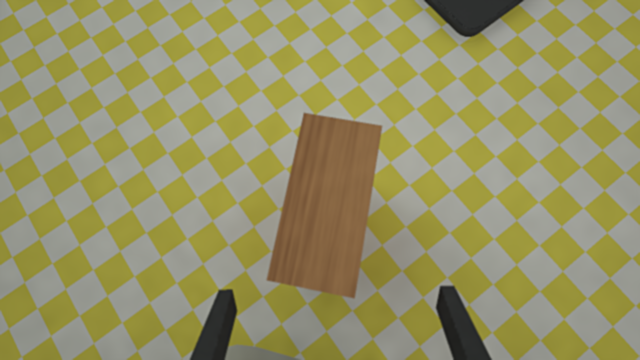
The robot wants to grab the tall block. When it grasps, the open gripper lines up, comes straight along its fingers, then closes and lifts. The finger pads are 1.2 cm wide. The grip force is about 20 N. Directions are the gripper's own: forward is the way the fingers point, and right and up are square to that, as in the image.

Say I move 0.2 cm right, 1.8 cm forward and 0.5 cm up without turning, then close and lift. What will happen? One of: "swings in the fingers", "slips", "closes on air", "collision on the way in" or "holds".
holds
